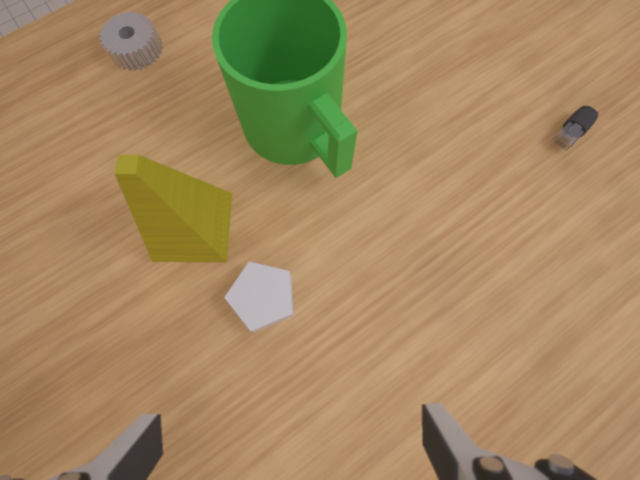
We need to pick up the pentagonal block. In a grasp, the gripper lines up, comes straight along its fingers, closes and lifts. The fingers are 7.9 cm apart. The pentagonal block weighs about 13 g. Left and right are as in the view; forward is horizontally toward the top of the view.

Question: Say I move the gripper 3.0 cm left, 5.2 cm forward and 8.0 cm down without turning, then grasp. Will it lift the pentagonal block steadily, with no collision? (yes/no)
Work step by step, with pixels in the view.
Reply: Open fingertips: (180, 296) and (323, 291)
Their height above the table: 2.4 cm
Way in: clear.
Between the pads: nothing. They close 0.9 cm short of it.
Answer: no
